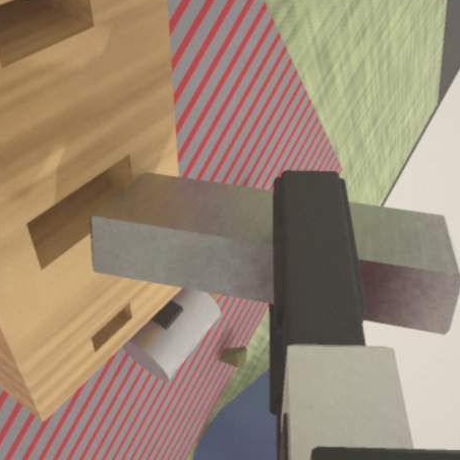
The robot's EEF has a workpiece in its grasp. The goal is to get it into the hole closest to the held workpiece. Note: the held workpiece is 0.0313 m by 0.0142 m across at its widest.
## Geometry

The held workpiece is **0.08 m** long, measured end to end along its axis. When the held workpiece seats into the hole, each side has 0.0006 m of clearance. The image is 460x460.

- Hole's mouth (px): [87, 210]
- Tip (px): [118, 217]
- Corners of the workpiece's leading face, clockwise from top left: [89, 217], [140, 175], [140, 217], [92, 266]
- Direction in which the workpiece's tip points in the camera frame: [-0.98, -0.15, 0.16]
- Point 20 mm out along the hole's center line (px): [147, 244]
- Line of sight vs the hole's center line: 52°
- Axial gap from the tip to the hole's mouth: 6.1 mm
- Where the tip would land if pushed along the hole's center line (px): [100, 207]
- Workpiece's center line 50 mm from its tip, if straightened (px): [286, 312]
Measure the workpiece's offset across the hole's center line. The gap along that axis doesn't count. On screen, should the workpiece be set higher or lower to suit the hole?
lower
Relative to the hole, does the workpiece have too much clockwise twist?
Yes.
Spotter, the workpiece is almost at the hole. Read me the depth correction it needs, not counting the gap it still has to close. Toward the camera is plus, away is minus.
+4.2 mm
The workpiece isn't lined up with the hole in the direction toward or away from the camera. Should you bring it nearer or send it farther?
Nearer
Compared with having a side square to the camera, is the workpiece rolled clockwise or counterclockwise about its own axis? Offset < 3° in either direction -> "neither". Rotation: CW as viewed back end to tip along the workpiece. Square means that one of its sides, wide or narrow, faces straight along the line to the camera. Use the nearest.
Counterclockwise
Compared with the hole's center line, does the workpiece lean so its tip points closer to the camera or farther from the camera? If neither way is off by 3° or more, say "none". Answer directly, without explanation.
Closer
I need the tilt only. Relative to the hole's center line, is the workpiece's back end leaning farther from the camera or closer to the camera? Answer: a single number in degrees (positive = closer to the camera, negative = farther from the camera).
-11
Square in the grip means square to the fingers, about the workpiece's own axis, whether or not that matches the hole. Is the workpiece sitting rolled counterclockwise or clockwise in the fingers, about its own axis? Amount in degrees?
Clockwise, 18°
